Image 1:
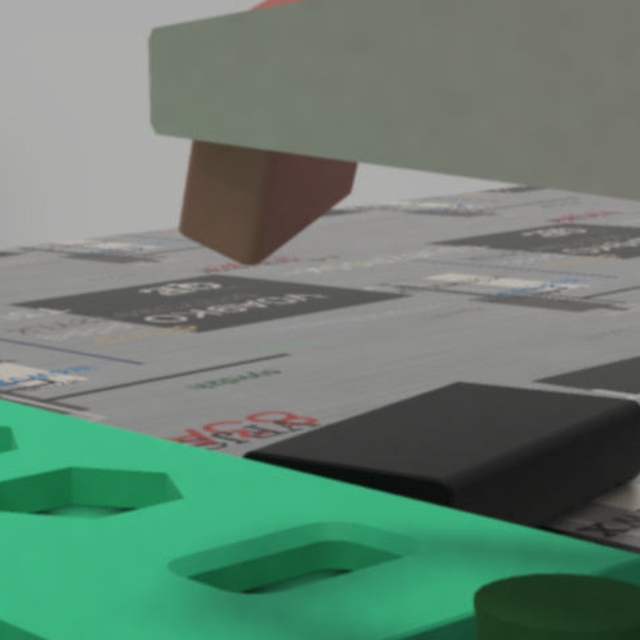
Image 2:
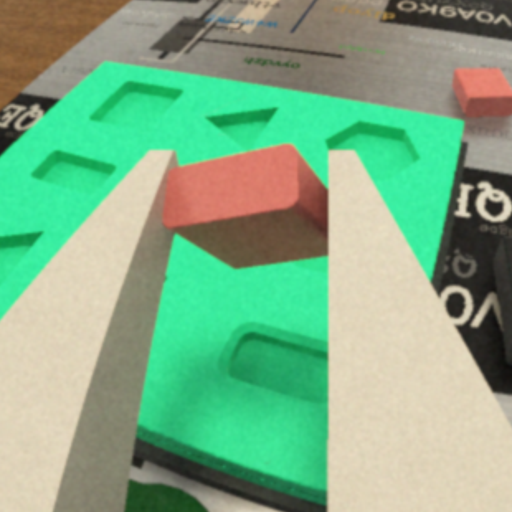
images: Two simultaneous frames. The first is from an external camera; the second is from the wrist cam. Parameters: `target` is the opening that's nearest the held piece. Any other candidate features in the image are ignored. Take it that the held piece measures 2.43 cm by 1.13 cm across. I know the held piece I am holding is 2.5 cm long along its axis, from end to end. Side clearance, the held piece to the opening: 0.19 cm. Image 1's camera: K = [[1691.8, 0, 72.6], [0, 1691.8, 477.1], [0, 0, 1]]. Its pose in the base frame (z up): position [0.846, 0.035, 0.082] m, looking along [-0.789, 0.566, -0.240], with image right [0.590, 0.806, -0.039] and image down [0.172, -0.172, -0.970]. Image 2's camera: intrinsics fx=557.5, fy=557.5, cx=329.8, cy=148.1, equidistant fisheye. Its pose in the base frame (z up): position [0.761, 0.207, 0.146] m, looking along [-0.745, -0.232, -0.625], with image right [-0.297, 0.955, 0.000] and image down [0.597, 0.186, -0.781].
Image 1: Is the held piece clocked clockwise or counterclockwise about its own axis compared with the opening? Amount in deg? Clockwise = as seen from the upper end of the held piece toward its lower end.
17 degrees counterclockwise
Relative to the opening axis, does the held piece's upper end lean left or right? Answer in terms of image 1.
right
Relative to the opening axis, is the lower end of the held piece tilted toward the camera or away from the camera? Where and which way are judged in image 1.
away
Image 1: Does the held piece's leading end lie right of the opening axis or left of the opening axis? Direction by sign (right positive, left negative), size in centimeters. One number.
-0.33
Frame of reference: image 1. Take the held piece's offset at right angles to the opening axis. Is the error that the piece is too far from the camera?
Yes
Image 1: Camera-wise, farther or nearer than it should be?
Farther
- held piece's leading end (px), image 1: (266, 209)
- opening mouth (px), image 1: (297, 555)
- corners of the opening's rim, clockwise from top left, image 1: (170, 565), (335, 522), (420, 545), (253, 592)
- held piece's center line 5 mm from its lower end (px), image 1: (273, 174)
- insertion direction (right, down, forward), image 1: [0.04, 0.97, 0.24]
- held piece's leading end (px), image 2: (283, 235)
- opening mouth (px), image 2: (283, 363)
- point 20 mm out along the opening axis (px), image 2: (277, 319)
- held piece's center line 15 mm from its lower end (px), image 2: (252, 208)
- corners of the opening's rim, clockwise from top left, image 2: (243, 324), (346, 353), (328, 403), (220, 371)
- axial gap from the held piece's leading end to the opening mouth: 4.21 cm
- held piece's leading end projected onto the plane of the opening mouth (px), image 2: (294, 345)
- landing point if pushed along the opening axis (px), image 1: (270, 544)
